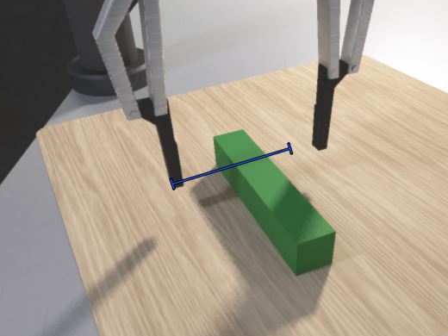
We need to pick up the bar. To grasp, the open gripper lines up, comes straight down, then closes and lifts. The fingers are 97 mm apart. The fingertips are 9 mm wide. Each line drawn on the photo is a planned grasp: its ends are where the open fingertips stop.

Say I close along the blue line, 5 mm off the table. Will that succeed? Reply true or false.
true
